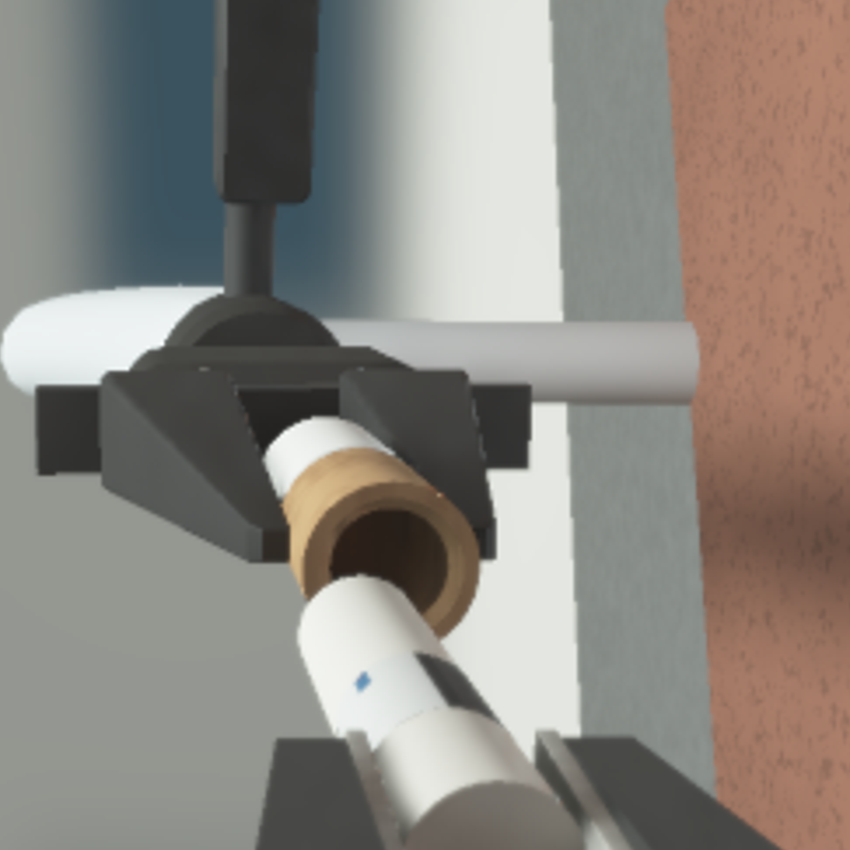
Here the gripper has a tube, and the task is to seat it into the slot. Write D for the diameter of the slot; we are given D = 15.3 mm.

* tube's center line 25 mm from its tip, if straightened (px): (403, 712)
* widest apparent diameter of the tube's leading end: 108 px
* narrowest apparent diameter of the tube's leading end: 103 px
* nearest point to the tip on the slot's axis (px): (424, 613)
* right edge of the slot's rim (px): (451, 569)
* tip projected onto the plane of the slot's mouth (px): (332, 587)
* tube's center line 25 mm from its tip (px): (403, 712)
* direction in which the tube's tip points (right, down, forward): [-0.04, -0.12, 0.99]
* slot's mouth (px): (391, 570)
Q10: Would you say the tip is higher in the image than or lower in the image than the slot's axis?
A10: lower
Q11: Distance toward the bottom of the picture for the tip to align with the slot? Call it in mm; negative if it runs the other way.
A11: -2.1
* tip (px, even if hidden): (357, 632)
